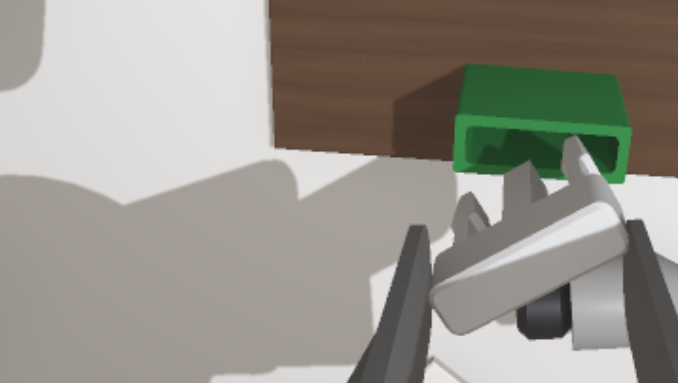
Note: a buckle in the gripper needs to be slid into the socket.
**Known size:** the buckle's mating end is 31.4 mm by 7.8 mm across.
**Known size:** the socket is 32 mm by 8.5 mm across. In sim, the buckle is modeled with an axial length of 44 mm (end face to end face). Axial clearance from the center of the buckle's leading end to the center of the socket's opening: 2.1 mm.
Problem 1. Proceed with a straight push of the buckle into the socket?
Not yet. Tilt the buckle's tail end 4 degrees further from the camera, pivoting on its leading end. Turn it 34 degrees clockwise, as seen from its tail end. Shift the buckle 3 mm to the right and 6 mm nearer to the camera. Then slide it straight in.
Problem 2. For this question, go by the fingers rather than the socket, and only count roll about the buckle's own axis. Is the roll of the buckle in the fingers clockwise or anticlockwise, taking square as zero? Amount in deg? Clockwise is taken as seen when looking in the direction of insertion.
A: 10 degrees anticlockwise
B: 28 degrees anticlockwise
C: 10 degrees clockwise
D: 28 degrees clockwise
B
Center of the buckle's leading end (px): (525, 181)
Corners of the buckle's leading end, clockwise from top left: (458, 197), (576, 134), (593, 165), (477, 227)
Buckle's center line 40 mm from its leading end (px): (528, 262)
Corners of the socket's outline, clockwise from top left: (466, 125), (620, 136), (615, 174), (464, 162)
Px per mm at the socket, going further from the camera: 4.4
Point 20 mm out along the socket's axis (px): (543, 190)
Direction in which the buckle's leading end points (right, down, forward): [-0.02, -0.39, 0.92]
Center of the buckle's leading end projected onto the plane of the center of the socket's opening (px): (525, 177)
